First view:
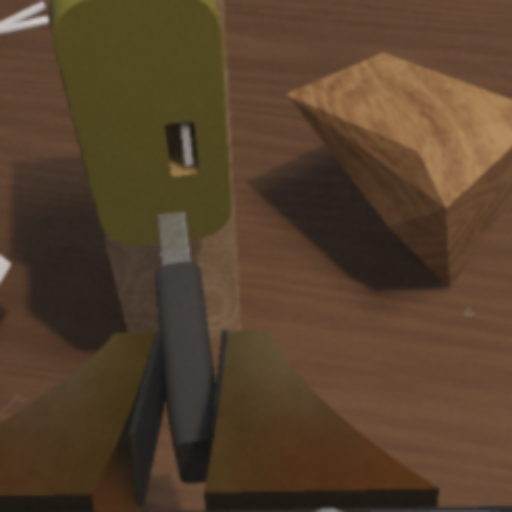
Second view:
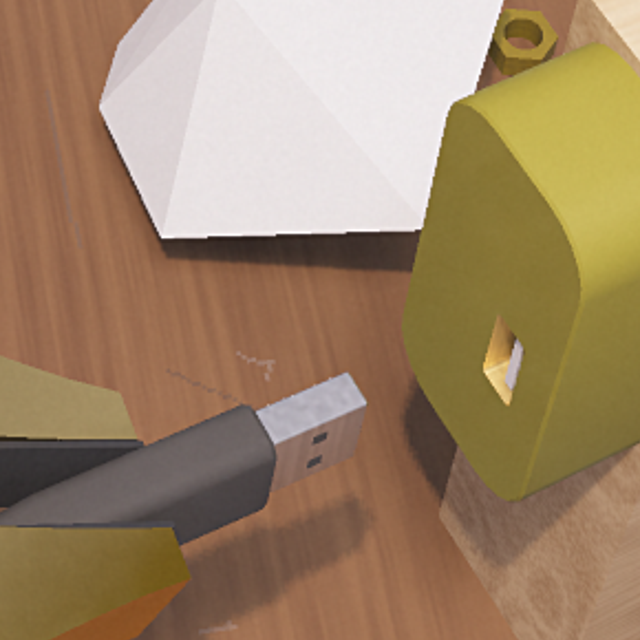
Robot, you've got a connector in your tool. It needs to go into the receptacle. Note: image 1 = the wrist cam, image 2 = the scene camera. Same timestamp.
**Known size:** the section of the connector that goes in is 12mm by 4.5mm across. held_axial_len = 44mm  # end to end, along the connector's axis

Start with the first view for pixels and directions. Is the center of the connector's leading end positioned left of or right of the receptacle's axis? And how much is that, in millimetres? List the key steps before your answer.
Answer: Tip at x=174, y=236, receptacle at x=182, y=149
Gap along the axis ≈ 17.0 mm
Pushed straight in, it lands at x=165, y=167
Its miss has a component of 18.9 px left
Scale that way ≈ 5.48 px/mm
Offset = 18.9 / 5.48 = 3.4 mm
Final answer: left, 3.4 mm
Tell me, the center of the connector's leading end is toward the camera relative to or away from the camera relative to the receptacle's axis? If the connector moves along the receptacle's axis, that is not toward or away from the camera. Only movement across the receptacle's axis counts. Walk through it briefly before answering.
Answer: The first view: tip at x=174, y=236, receptacle at x=182, y=149
The second view: tip at x=351, y=413, receptacle at x=503, y=360
Let g be the gap along the axis, d the offset away from the first view's camera, and s the offset to the right in the first view
s ≈ -3.5 mm
In the first view it looks 14.4 mm out along the axis: 0.68 g + 0.73 d + 0.01 s = 14.4
In the second view it looks 17.6 mm out along the axis: 0.93 g + 0.34 d - 0.14 s = 17.6
Solving: g = 16.9 mm, d = 4.0 mm
Final answer: away
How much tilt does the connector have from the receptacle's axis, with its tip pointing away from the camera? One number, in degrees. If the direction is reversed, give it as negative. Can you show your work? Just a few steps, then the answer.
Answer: Tip at x=174, y=236
30 mm back along its center line: x=190, y=380
If it were straight, that would be at x=192, y=383
The difference has a component of 3.2 px toward the camera
At about 3.37 px/mm, that's 3.2 / 3.37 = 0.9 mm
Its tail end leans asin(0.9 / 30) = 2° that way, so its tip points away from the camera
Final answer: 2
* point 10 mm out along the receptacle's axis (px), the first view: x=188, y=189
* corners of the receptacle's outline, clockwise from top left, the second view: x=498, y=311, x=524, y=350, x=508, y=407, x=482, y=370
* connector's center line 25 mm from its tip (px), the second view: x=151, y=501
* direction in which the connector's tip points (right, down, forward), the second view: [0.89, -0.32, 0.32]
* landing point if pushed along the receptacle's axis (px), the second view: x=481, y=353
